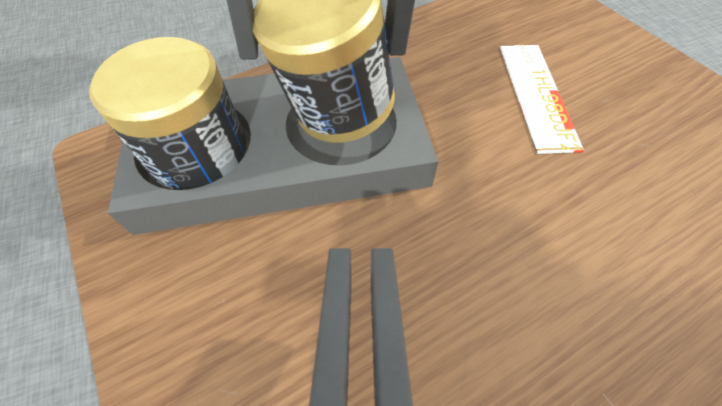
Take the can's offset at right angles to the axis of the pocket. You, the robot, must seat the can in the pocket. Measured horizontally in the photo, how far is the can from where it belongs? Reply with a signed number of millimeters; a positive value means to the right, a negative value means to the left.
+2.9 mm

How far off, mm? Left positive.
-2.9 mm

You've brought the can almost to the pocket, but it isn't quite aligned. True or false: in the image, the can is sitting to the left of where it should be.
False

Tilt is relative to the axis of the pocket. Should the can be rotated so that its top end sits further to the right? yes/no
yes

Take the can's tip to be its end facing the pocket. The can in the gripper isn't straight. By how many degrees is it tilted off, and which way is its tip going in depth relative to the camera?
4.6°, tip away from the camera

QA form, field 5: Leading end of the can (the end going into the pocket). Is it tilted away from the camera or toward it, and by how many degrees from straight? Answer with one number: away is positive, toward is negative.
4.6°

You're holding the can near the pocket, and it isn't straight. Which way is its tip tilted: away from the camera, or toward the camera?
away

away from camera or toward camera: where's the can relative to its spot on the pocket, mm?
away from camera, 3.7 mm

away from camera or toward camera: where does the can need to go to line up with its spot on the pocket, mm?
toward camera, 3.7 mm
